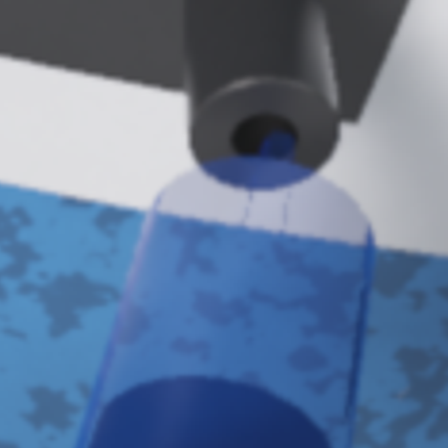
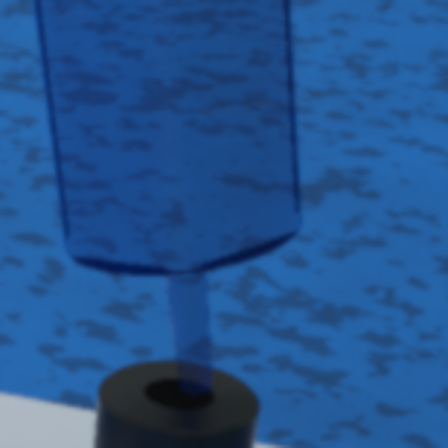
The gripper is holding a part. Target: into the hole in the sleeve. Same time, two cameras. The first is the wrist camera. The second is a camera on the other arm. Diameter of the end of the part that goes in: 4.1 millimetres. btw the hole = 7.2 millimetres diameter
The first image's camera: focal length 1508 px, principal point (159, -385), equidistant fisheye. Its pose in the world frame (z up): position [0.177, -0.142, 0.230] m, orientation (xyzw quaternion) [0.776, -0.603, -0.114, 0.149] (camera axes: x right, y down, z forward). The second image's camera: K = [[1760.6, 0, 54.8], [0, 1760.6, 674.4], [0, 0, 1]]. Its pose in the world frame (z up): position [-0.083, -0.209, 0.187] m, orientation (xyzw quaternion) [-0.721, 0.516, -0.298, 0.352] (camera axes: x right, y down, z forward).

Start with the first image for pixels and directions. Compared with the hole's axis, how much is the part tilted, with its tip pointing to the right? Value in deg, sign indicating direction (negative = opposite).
+11

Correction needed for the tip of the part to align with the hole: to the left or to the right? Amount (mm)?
Left, 1.6 mm

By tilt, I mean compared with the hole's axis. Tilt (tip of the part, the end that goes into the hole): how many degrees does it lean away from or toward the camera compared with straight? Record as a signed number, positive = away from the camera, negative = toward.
3°

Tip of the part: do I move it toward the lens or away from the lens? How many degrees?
Toward the lens, 3°
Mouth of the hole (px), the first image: (264, 138)
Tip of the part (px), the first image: (280, 143)
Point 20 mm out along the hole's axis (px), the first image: (276, 274)
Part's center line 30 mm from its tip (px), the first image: (237, 348)
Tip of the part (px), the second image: (196, 386)
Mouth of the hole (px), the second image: (179, 393)
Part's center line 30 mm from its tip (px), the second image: (168, 81)
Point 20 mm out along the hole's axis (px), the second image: (202, 199)
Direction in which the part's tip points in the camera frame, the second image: [0.13, 0.83, 0.54]
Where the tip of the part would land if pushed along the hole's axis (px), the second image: (195, 395)
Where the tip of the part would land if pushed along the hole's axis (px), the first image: (279, 138)
